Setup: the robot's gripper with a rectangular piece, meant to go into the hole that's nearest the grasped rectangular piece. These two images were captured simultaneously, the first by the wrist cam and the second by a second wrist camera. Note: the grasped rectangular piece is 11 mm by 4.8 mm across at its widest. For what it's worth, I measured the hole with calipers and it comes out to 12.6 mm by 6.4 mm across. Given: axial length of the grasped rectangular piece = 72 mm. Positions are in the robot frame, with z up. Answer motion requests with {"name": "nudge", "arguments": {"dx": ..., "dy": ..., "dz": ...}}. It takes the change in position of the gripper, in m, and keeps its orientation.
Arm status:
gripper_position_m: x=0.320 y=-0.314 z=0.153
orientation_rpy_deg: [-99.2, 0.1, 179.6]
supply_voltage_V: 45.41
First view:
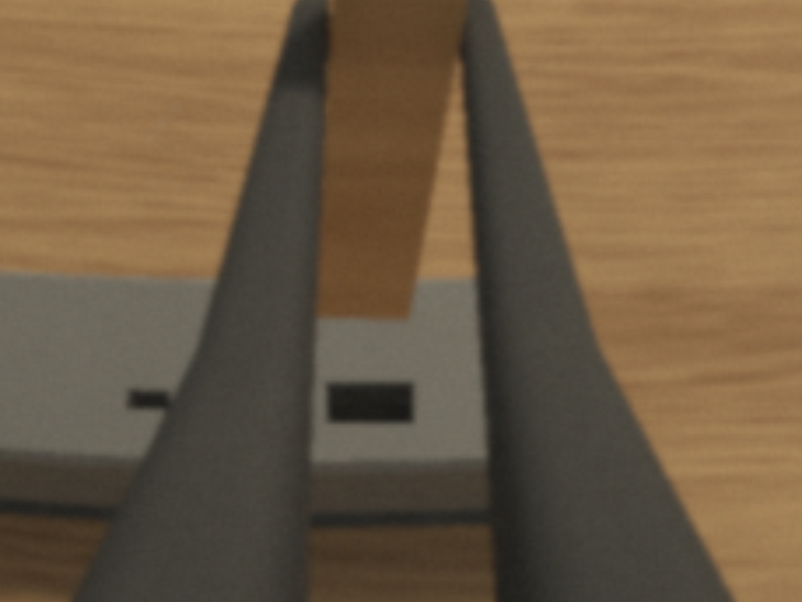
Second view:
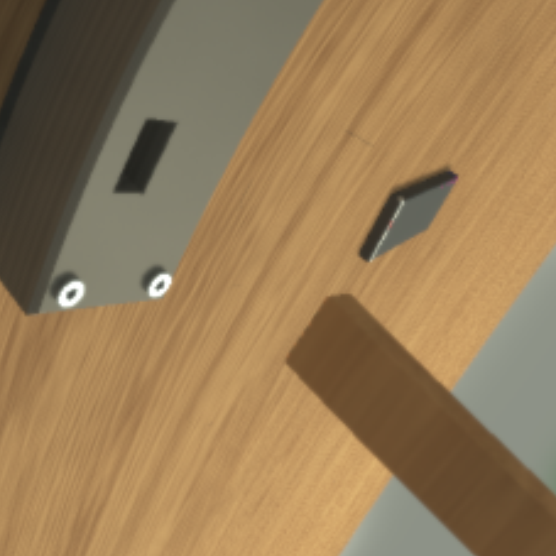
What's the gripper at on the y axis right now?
-0.314 m
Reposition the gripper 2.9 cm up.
{"name": "nudge", "arguments": {"dx": 0.000, "dy": 0.000, "dz": 0.029}}
